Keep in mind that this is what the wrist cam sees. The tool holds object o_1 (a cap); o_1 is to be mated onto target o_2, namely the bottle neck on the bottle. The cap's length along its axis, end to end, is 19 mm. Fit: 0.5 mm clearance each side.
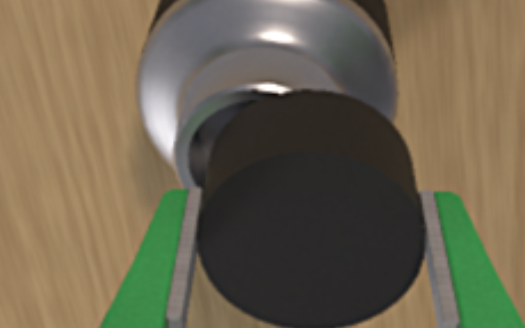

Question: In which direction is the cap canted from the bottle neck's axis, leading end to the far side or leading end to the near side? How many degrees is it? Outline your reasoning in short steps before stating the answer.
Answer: Leading end at [309, 176]
10 mm back along its center line: [309, 211]
If it were straight, that would be at [309, 211]
The difference has a component of 0.0 px to the near side
At about 4.74 px/mm, that's 0.0 / 4.74 = 0.0 mm
Its tail end leans asin(0.0 / 10) = 0° that way
So: 0 degrees
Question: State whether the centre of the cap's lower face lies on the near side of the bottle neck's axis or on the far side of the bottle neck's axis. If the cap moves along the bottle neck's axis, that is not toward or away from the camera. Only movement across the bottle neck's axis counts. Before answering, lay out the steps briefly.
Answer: Leading end at [309, 176], bottle neck at [259, 162]
Gap along the axis ≈ 2.2 mm
Pushed straight on, it lands at [309, 169]
Its miss has a component of 3.9 px to the far side
Scale that way ≈ 4.54 px/mm
Offset = 3.9 / 4.54 = 0.9 mm
So: Far side
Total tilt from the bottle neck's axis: 1 degree
